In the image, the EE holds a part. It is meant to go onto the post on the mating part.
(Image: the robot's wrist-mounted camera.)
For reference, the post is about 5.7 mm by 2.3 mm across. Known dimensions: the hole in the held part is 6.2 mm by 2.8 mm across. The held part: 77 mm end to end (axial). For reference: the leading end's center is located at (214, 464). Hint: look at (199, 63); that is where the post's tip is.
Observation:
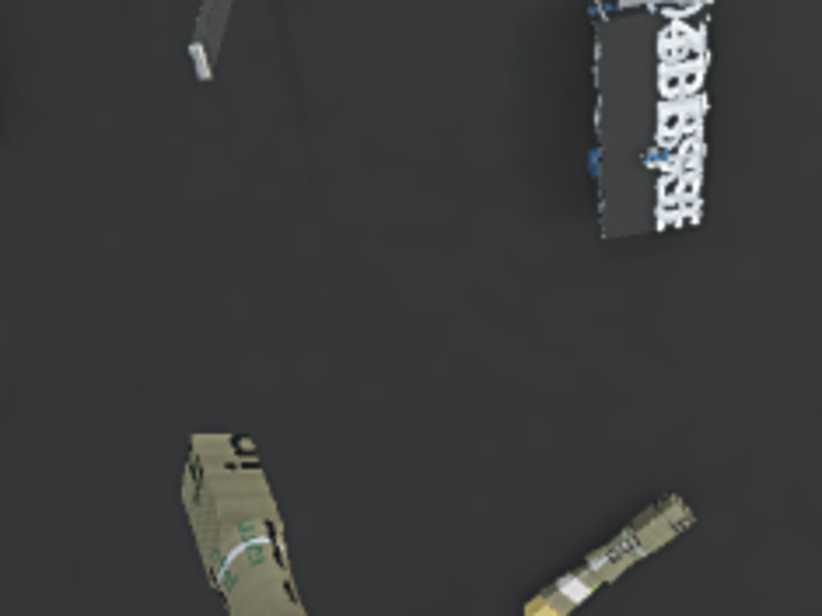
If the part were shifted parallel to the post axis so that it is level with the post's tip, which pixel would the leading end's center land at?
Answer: (248, 251)
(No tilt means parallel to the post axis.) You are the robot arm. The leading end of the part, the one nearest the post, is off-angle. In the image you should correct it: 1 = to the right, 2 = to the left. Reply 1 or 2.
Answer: 1
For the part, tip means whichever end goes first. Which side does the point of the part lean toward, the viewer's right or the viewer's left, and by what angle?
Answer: The viewer's left, 20.8°
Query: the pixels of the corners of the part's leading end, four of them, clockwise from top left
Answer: (190, 433), (249, 432), (236, 492), (180, 495)
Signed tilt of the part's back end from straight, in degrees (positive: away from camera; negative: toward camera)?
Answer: +4.7°
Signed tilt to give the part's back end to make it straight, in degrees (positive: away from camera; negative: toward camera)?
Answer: -4.7°
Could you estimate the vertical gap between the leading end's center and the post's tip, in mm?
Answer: 71.3 mm
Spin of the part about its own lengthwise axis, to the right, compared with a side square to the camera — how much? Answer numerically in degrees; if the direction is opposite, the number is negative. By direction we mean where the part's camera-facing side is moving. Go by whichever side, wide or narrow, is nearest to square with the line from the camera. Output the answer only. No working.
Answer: +22.4
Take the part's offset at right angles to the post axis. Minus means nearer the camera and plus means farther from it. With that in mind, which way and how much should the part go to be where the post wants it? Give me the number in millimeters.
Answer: -29.6 mm
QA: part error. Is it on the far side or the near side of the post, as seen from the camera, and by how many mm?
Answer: Far side, 29.6 mm
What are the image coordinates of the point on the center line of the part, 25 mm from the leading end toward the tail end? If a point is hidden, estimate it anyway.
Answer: (257, 587)
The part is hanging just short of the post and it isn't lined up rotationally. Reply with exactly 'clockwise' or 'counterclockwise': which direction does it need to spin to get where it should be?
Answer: counterclockwise
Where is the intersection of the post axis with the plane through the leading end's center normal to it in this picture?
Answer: (142, 250)
